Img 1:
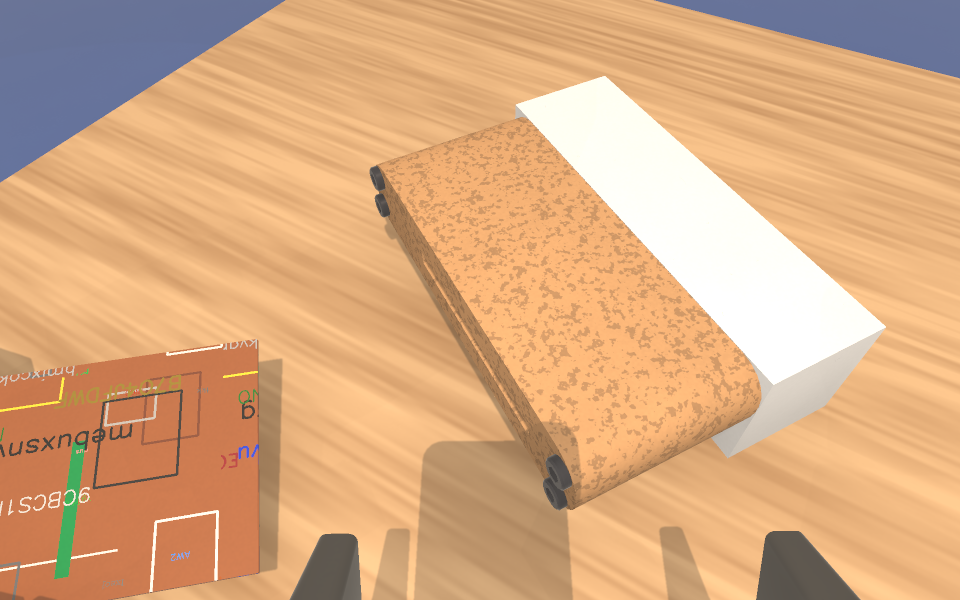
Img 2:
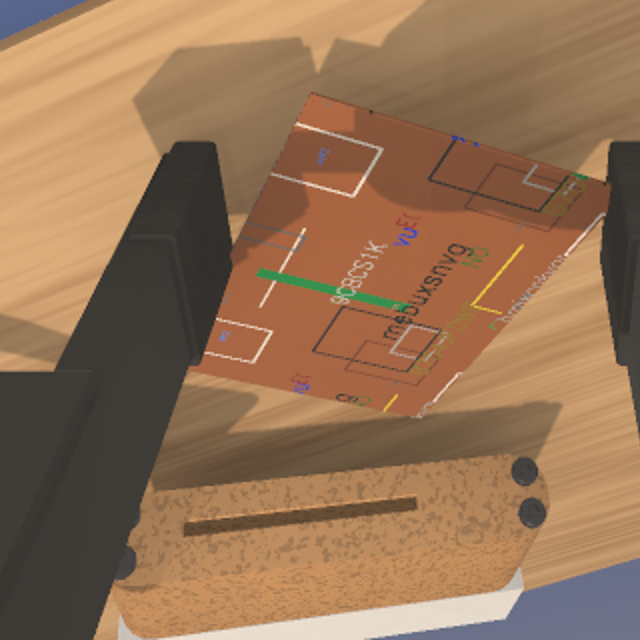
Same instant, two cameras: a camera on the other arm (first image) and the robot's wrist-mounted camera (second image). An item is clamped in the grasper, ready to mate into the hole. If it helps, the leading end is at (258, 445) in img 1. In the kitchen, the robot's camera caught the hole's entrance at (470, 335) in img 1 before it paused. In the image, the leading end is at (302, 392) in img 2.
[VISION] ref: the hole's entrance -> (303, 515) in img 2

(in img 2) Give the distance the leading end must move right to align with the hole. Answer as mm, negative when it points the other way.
1.4
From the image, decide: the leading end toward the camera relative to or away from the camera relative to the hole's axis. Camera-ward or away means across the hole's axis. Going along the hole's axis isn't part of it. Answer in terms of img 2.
away
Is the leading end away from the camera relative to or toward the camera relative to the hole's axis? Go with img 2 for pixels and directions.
away
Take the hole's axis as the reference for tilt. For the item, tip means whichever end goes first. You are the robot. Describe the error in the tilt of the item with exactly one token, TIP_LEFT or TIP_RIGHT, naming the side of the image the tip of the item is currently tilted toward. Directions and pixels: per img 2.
TIP_LEFT
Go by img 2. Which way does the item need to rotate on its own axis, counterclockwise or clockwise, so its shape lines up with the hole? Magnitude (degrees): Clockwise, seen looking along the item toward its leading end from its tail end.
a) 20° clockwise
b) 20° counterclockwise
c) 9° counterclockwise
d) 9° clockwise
c
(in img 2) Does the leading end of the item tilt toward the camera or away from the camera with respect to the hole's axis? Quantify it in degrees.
toward, 1°
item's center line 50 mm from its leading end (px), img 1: (25, 483)
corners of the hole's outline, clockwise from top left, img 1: (422, 255), (528, 426), (527, 433), (423, 262)
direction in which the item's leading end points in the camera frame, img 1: [0.99, -0.14, 0.09]
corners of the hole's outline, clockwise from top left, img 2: (184, 522), (416, 495), (417, 508), (183, 535)
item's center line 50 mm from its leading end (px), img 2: (391, 266)
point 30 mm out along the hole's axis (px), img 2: (306, 467)
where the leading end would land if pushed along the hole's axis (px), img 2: (299, 487)
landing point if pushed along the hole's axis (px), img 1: (472, 354)
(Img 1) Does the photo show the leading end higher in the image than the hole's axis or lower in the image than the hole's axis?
lower
